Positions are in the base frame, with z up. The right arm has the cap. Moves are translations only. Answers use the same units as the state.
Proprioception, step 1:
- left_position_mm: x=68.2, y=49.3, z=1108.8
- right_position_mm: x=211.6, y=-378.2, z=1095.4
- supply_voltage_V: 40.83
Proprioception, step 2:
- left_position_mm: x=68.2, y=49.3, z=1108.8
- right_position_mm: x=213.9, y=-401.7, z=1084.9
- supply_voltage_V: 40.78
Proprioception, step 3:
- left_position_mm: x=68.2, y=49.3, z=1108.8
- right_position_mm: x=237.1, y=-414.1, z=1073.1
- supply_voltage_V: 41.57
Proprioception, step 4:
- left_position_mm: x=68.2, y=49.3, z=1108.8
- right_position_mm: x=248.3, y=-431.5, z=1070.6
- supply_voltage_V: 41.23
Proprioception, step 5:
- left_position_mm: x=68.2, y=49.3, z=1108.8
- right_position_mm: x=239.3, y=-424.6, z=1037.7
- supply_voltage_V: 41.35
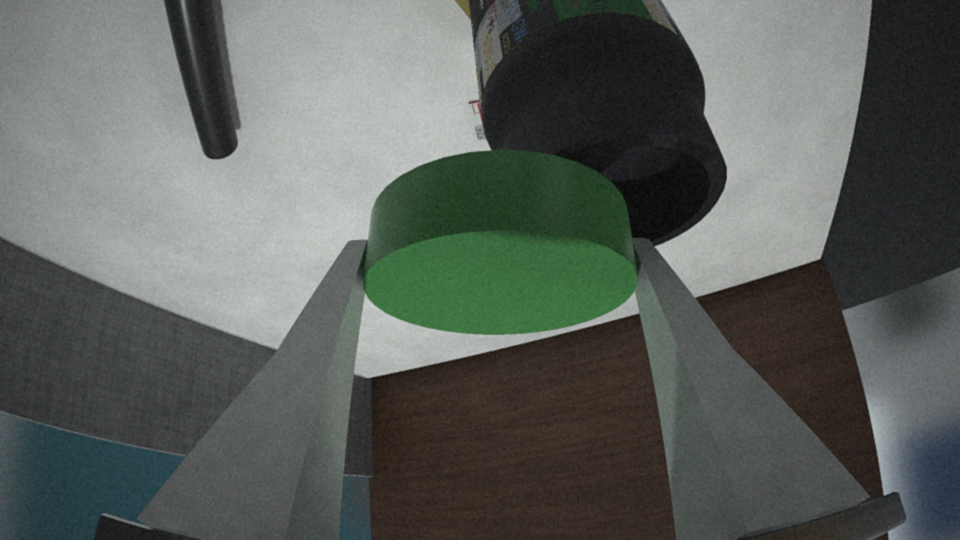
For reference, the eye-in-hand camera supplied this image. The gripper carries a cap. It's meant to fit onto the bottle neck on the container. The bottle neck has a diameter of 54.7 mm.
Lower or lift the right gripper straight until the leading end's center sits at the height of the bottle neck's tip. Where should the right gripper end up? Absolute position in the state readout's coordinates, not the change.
x=239.3, y=-424.6, z=1035.1
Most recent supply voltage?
41.35 V
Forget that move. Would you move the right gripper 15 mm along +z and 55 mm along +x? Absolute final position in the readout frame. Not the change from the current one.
x=294.3, y=-424.6, z=1052.7
